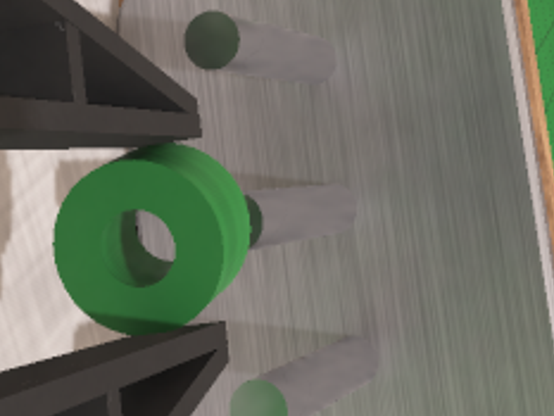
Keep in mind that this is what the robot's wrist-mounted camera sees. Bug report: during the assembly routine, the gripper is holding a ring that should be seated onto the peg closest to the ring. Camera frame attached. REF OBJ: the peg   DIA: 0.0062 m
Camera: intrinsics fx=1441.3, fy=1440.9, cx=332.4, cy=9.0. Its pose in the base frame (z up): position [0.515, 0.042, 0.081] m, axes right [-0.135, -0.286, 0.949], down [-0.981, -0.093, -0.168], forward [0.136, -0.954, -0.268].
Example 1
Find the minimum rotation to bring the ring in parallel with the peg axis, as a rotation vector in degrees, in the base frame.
[-3, 0, -11]
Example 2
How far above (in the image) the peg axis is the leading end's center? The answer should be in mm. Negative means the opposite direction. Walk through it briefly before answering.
Leading end at (170, 224), peg at (234, 222)
Gap along the axis ≈ 16.7 mm
Pushed straight on, it lands at (234, 216)
Its miss has a component of 5.8 px toward the top of the picture
Scale that way ≈ 9.88 px/mm
Offset = 5.8 / 9.88 = 0.6 mm
So: +0.6
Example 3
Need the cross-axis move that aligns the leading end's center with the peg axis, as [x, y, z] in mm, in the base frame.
[-0.6, 0.0, -0.1]
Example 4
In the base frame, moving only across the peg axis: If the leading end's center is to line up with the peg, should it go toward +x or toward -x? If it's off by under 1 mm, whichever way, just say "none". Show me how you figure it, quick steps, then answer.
Move toward the bottom of the picture ≈ 0.6 mm, along [-1.00, 0.00, -0.01]
Move away from the viewer ≈ 0.1 mm, along [0.01, 0.00, -1.00]
x: 0.6 × -1.0 + 0.1 × 0.01 = -0.6 mm
So: none
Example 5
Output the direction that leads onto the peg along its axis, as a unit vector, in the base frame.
[0.00, -1.00, 0.00]
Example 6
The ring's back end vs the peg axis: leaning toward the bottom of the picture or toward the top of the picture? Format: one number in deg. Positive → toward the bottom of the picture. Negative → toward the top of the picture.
+11
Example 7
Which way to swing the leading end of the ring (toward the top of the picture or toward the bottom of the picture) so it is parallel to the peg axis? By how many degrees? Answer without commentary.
down, 11°
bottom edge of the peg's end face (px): (238, 252)
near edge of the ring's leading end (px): (249, 213)
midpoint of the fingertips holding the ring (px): (178, 233)
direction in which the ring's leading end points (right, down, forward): [0.21, -0.08, 0.98]
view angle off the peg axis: 21°
